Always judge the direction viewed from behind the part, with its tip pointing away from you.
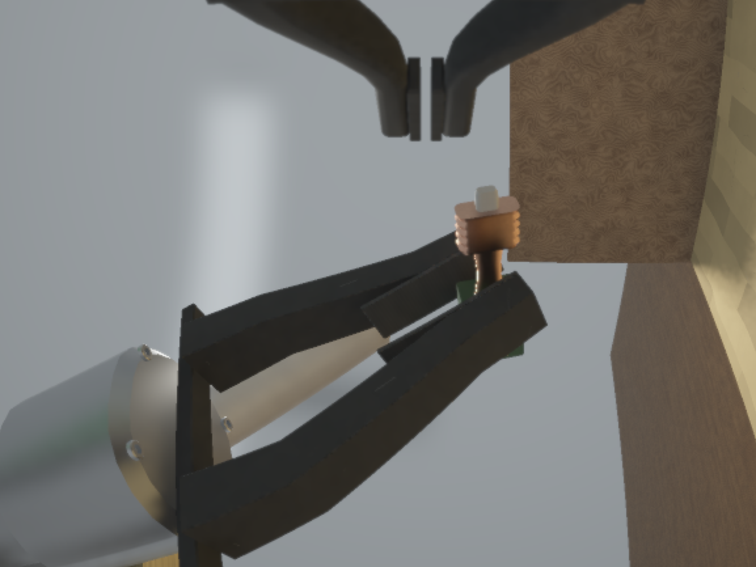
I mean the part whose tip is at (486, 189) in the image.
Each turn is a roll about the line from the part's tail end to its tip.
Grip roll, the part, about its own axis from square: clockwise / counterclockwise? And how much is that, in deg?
Counterclockwise, 12 degrees
